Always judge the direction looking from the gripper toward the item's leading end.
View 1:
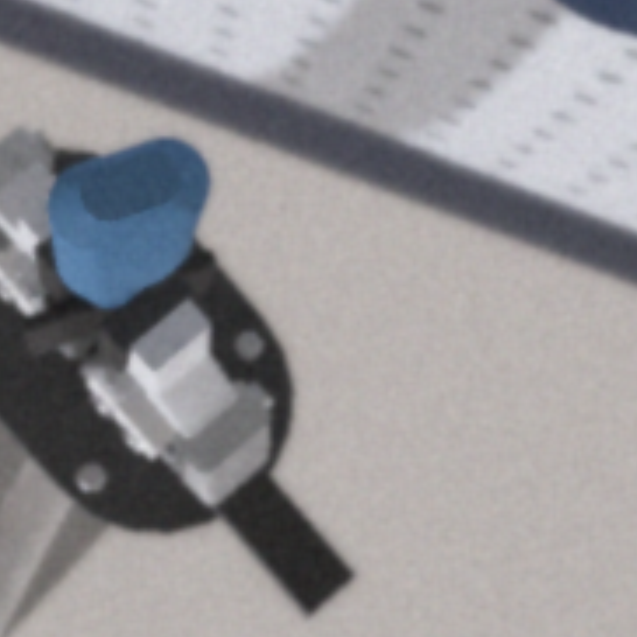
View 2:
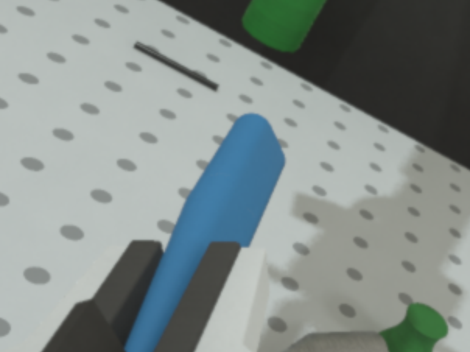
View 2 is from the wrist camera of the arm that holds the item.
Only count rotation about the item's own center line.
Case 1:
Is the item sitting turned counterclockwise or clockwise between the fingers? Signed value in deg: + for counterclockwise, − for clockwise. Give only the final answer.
+20
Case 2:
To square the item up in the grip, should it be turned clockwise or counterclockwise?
clockwise
